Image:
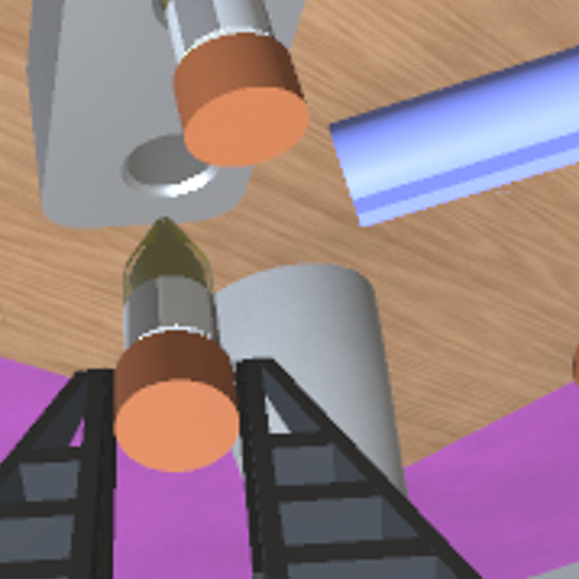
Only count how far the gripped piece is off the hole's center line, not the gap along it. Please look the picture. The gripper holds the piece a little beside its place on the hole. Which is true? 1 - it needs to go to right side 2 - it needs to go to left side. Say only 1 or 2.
1
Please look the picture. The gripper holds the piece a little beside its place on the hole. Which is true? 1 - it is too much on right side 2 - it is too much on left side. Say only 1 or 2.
2
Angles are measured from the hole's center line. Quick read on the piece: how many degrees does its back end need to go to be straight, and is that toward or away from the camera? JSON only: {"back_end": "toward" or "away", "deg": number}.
{"back_end": "away", "deg": 19.8}
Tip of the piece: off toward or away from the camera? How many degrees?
Away, 19.8°
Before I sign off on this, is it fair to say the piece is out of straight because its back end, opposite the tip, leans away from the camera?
No
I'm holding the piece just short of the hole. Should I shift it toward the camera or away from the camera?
I should shift it toward the camera.
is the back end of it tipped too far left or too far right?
left
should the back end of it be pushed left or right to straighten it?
right
